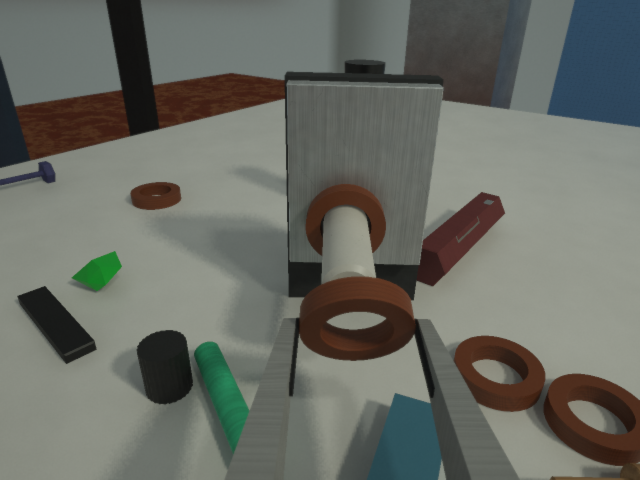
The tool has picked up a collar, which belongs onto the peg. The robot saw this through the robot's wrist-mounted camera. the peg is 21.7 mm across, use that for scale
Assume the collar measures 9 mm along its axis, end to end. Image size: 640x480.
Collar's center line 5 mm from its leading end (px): [356, 322]
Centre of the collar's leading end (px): [355, 310]
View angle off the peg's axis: 34.4°
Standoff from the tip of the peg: 15.2 mm
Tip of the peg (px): [349, 290]
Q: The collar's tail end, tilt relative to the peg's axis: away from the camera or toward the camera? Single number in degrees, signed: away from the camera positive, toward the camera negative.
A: 19.4
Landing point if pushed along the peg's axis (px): [353, 286]
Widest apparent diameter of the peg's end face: 46 px
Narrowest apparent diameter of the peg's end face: 38 px
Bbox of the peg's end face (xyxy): [326, 271, 372, 309]
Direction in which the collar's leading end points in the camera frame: [-0.01, -0.73, 0.68]
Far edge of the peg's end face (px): [350, 309]
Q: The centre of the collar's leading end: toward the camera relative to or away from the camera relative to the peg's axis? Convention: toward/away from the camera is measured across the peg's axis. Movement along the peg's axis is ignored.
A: Toward
